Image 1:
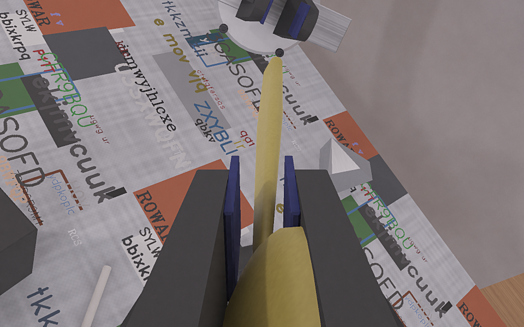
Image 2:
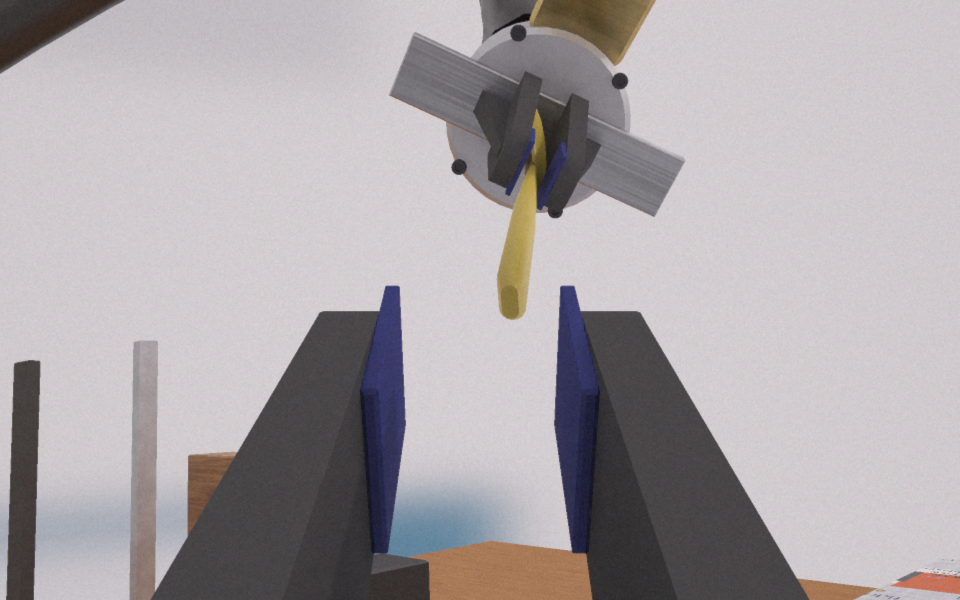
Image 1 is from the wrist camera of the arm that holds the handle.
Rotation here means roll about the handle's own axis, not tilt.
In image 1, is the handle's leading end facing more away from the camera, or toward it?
Away
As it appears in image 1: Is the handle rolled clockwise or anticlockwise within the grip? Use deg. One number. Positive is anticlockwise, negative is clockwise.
-29
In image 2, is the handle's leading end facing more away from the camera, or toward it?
Toward
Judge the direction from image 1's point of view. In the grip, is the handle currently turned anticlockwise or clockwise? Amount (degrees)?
29 degrees clockwise
